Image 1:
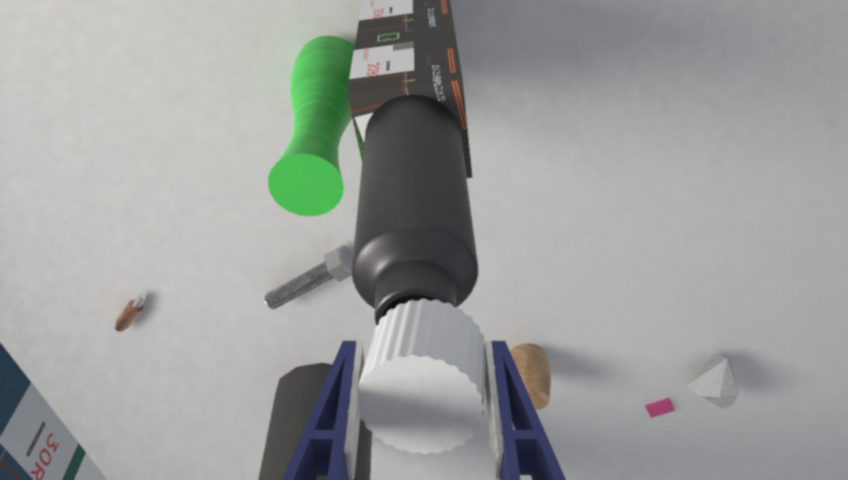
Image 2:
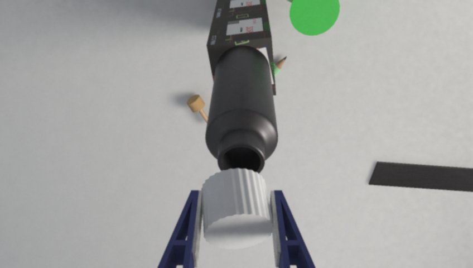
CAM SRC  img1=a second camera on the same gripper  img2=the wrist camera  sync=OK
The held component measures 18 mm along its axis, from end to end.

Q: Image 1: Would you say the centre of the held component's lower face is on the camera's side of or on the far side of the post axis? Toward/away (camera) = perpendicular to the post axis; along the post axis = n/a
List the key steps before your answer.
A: Image 1: leading end at [429, 347], post at [415, 319]
Image 2: leading end at [233, 188], post at [241, 162]
Let g be the gap along the axis, d the offset away from image 1's camera, and s the offset to the right in image 1
s ≈ 2.7 mm
In image 1 it looks 5.9 mm out along the axis: 0.72 g + 0.7 d - 0.01 s = 5.9
In image 2 it looks 9.6 mm out along the axis: 0.65 g - 0.76 d + 0.02 s = 9.6
Solving: g = 11.2 mm, d = -3.0 mm
Final answer: Camera's side
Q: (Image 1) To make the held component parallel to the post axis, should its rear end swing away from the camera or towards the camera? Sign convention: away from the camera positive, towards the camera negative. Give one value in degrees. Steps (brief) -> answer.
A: If it were straight, the held component would be seen about 48° from end-on
It's seen about 38° from end-on
Its rear end leans 48 - 38 = 10° towards the camera, so its leading end points away from the camera
Final answer: 10
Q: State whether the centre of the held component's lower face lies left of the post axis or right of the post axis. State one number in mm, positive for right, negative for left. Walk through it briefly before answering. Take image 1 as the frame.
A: Leading end at [429, 347], post at [415, 319]
Gap along the axis ≈ 11.2 mm
Pushed straight on, it lands at [427, 309]
Its miss has a component of 12.1 px right
Scale that way ≈ 4.4 px/mm
Offset = 12.1 / 4.4 = 2.7 mm
Final answer: 2.7
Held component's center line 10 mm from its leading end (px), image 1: [424, 377]
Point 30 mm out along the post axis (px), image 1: [417, 431]
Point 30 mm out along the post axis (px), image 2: [240, 221]
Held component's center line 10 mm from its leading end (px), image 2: [236, 211]
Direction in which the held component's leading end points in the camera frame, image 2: [-0.11, -0.72, 0.68]
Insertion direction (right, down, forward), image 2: [0.02, -0.58, 0.81]
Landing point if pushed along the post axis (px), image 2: [234, 168]
